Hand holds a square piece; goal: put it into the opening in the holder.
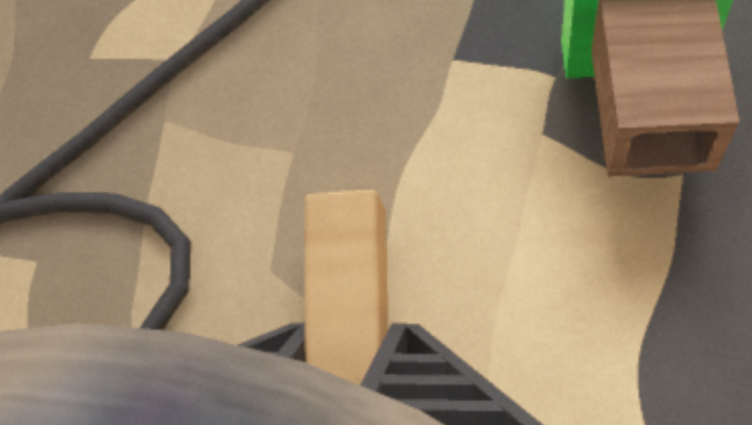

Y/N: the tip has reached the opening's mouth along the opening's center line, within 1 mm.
yes

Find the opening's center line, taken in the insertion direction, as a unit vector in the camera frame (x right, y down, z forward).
[-0.09, -0.98, 0.20]

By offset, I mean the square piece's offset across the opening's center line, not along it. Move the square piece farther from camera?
No

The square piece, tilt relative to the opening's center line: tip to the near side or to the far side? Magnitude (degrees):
near side, 4.5°

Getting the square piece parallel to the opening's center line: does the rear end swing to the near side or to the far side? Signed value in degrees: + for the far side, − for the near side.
-4.5

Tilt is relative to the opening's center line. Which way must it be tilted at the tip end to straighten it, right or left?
left

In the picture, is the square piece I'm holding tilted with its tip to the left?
No

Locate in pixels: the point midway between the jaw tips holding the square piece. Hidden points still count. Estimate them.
[355, 338]

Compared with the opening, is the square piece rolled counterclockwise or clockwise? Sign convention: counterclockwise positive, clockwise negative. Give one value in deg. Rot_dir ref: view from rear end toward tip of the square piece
1.1

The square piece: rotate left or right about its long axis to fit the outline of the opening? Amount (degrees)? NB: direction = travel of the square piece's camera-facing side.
right, 1.1°

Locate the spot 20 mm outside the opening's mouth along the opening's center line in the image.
[694, 319]

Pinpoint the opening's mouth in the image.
[670, 150]

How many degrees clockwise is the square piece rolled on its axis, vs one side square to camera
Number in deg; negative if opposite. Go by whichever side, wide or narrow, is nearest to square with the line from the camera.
-10.4

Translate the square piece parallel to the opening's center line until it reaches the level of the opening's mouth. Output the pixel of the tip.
[346, 197]

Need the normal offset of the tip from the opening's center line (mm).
38.3 mm
